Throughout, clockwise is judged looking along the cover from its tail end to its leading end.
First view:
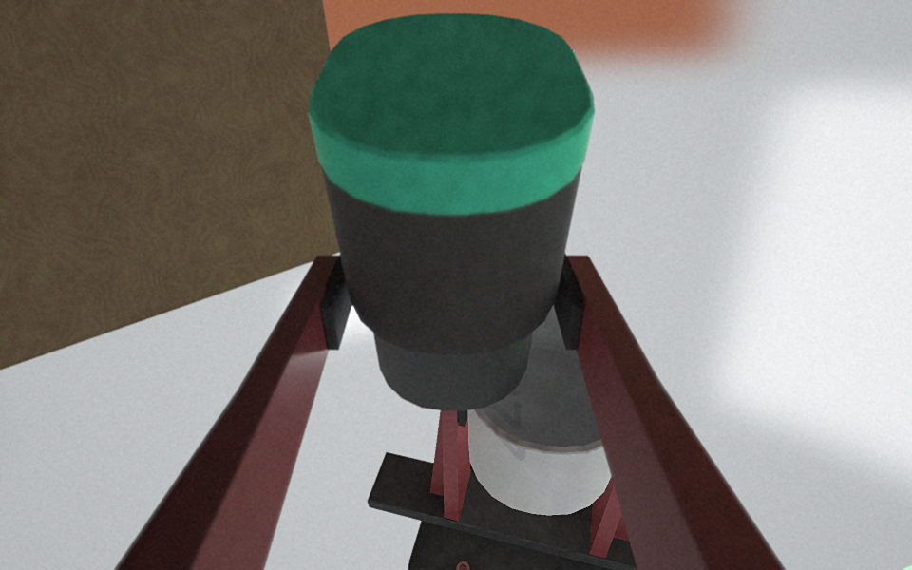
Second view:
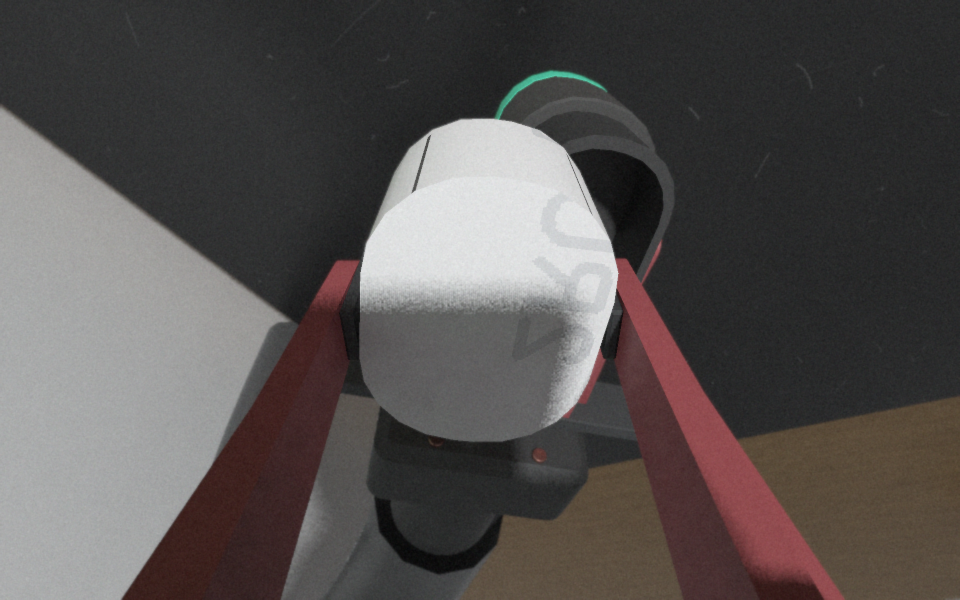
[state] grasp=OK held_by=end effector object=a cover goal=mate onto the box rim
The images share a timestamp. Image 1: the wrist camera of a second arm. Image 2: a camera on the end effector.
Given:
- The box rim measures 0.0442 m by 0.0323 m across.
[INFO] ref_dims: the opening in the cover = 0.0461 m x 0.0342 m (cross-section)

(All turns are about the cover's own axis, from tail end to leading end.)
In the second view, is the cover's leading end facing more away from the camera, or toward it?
Away

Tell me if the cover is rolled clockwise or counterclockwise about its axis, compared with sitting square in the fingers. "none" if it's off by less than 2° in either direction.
Clockwise
